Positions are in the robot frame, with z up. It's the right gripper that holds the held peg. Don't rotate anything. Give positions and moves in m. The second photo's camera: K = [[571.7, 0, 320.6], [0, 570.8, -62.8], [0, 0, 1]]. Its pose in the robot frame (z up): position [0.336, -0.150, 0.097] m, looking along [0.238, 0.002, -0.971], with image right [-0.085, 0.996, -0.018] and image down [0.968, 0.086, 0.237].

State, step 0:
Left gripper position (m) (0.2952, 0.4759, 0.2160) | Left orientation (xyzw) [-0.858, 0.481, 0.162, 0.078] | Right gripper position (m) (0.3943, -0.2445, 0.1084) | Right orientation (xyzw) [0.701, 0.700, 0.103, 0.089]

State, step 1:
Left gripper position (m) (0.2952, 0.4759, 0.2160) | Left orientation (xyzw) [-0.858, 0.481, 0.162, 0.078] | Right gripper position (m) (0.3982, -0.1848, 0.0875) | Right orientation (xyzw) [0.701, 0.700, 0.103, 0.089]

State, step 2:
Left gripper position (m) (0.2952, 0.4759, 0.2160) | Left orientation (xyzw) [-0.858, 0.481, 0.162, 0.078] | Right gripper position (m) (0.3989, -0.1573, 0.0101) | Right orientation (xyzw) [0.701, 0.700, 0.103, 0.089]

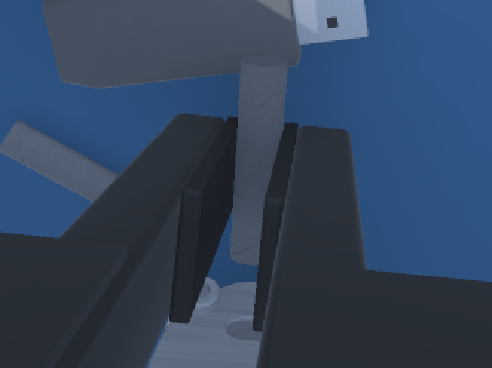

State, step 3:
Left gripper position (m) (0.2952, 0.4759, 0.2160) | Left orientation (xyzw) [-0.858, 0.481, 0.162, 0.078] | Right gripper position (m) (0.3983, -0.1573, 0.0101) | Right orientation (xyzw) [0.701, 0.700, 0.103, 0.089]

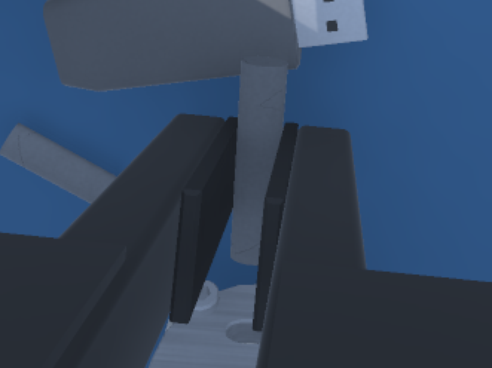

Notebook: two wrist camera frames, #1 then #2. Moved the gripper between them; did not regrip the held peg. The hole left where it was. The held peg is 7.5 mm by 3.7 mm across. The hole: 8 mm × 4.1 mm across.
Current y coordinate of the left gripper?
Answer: 0.4759 m
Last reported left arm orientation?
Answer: [-0.858, 0.481, 0.162, 0.078]
